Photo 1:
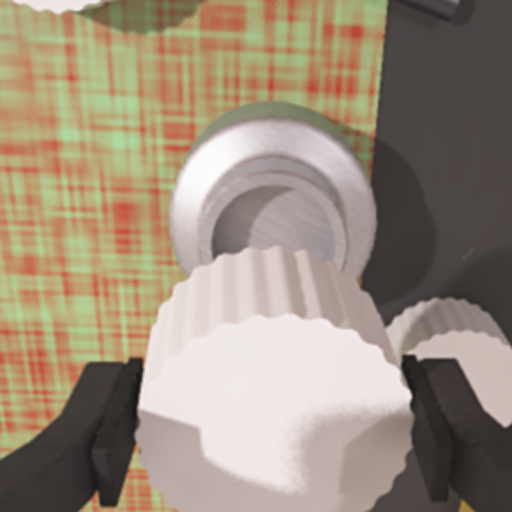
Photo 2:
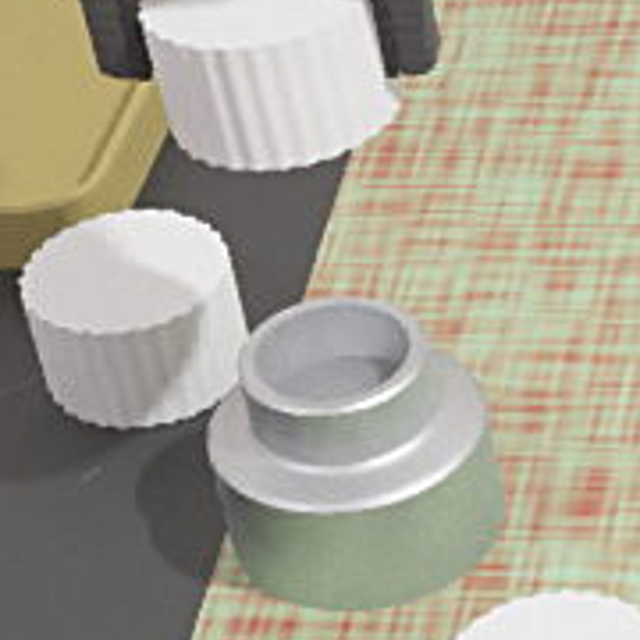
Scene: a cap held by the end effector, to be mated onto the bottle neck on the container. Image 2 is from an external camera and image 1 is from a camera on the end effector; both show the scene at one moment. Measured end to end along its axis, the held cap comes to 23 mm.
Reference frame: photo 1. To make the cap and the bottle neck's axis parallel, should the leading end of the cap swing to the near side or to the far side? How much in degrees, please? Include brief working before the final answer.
Leading end at [268, 358]
20 mm back along its center line: [275, 426]
If it were straight, that would be at [268, 420]
The difference has a component of 6.9 px to the far side
At about 5.89 px/mm, that's 6.9 / 5.89 = 1.2 mm
Its tail end leans asin(1.2 / 20) = 3° that way, so its leading end points to the near side
Answer: Far side, 3 degrees
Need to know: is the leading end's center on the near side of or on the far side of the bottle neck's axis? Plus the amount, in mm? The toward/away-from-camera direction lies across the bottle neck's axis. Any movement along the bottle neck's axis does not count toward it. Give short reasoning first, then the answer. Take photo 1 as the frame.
Photo 1: leading end at [268, 358], bottle neck at [273, 247]
Photo 2: leading end at [288, 108], bottle neck at [332, 351]
Let g be the gap along the axis, d the offset away from photo 1's camera, and s the offset to the right in photo 1
s ≈ -1.1 mm
In photo 1 it looks 18.2 mm out along the axis: 0.31 g + 0.95 d + 0.01 s = 18.2
In photo 2 it looks 42.4 mm out along the axis: 0.8 g + 0.58 d + 0.17 s = 42.4
Solving: g = 51.5 mm, d = 2.4 mm
Answer: Far side, 2.4 mm
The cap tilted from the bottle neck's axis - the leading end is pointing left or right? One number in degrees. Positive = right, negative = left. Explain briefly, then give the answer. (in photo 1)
Leading end at [268, 358]
20 mm back along its center line: [275, 426]
If it were straight, that would be at [268, 420]
The difference has a component of 7.0 px right
At about 6.87 px/mm, that's 7.0 / 6.87 = 1.0 mm
Its tail end leans asin(1.0 / 20) = 3° that way, so its leading end points left
Answer: -3
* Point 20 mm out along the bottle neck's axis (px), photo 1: [273, 279]
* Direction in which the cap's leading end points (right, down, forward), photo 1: [-0.08, -0.55, 0.83]
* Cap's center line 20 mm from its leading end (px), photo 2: [261, 6]
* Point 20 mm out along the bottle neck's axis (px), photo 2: [312, 263]
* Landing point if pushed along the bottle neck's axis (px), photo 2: [340, 344]
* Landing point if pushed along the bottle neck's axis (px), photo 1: [268, 257]
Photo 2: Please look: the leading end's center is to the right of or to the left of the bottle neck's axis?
Right
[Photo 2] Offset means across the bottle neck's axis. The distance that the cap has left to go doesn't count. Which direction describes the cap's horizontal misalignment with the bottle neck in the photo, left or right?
Right
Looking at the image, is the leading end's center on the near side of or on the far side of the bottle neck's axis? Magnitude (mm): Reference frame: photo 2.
Far side, 1.7 mm
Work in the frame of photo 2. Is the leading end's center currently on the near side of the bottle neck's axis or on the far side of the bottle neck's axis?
Far side
